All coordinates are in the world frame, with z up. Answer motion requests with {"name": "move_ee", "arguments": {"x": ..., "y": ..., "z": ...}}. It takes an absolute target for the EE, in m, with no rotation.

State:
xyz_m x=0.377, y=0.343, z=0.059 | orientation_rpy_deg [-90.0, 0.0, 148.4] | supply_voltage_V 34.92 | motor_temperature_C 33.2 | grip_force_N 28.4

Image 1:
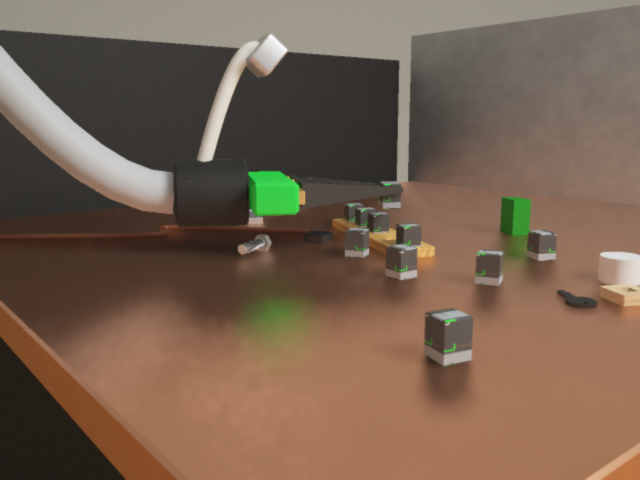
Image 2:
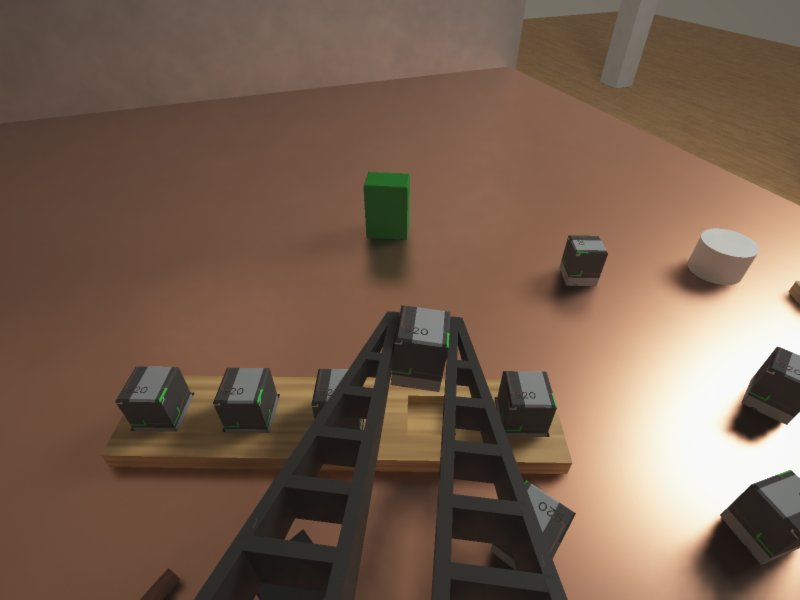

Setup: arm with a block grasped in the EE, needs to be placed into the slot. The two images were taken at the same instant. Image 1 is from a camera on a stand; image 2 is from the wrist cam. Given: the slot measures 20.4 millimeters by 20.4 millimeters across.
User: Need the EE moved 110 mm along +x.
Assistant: {"name": "move_ee", "arguments": {"x": 0.487, "y": 0.343, "z": 0.059}}
